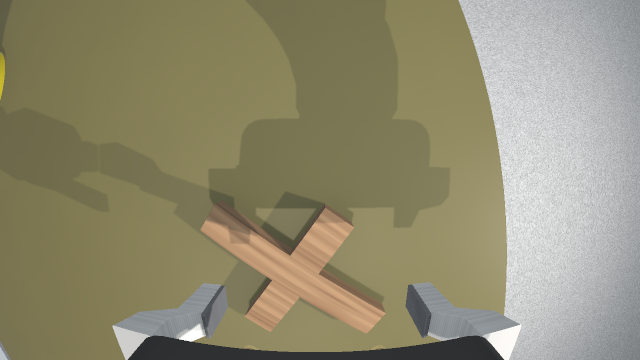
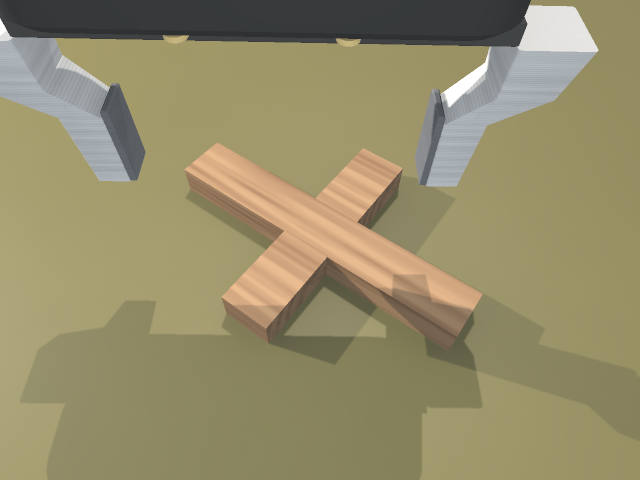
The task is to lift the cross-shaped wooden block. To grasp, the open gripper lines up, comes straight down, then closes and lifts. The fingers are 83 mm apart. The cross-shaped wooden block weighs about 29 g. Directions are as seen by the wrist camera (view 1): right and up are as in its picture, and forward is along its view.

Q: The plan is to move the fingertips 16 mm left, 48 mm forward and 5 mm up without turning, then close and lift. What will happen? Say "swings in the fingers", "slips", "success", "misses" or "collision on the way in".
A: success

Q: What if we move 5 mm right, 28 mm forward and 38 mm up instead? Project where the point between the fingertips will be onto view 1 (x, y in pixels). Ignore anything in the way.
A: (325, 209)

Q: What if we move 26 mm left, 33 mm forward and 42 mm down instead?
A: (275, 337)

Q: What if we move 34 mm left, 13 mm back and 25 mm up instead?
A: (229, 252)

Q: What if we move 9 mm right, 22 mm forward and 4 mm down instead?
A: (334, 290)

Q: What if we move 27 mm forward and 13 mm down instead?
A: (317, 300)

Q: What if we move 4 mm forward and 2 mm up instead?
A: (316, 293)

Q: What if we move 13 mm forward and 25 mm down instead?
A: (316, 330)
